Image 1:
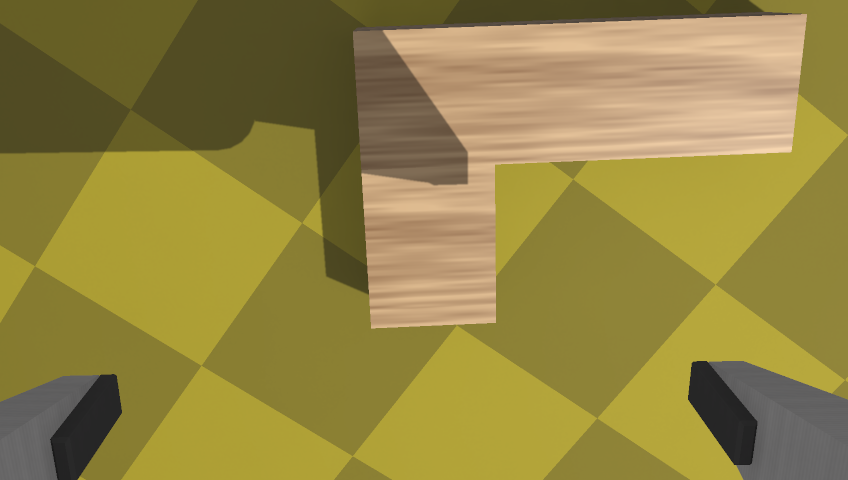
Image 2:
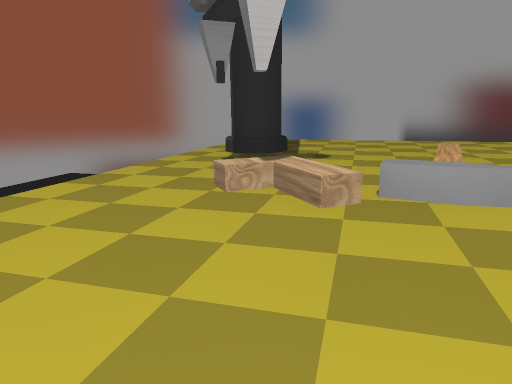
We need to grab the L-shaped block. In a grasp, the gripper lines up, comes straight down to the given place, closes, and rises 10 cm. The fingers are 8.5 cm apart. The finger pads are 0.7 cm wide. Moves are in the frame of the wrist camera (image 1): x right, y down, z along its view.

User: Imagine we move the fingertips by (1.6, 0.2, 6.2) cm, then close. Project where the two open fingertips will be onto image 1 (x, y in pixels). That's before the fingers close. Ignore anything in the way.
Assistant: (295, 348) and (663, 340)

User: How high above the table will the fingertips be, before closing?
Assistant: 2.1 cm

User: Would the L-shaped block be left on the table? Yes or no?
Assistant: Yes

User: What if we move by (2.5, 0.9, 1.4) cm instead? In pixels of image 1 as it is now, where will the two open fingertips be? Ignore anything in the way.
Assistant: (303, 427) and (806, 415)

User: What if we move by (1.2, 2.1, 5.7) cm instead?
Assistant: (274, 434) and (652, 425)
